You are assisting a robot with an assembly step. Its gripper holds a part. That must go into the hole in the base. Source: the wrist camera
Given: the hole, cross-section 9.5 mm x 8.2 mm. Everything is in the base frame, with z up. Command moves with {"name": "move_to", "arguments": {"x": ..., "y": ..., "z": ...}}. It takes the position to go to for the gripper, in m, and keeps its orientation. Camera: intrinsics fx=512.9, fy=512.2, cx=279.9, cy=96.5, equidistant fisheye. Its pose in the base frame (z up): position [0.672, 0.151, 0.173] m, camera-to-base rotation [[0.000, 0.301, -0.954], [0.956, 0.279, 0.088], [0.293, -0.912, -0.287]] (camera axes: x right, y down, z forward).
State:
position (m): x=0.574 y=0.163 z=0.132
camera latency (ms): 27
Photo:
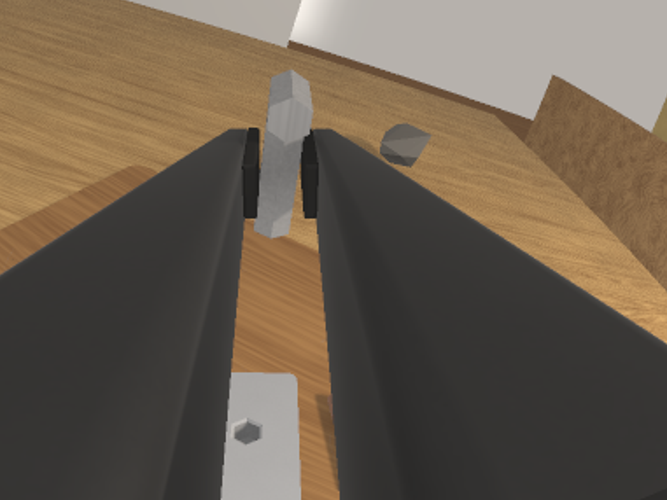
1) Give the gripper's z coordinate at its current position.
0.132
